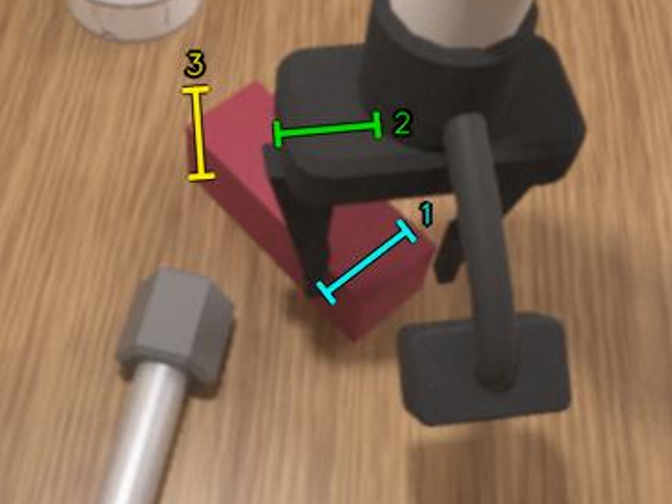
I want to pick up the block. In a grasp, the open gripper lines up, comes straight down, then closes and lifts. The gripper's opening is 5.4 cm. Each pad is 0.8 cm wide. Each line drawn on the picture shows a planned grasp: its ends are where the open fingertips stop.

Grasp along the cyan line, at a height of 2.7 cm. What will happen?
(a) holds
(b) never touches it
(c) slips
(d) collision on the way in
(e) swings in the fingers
a
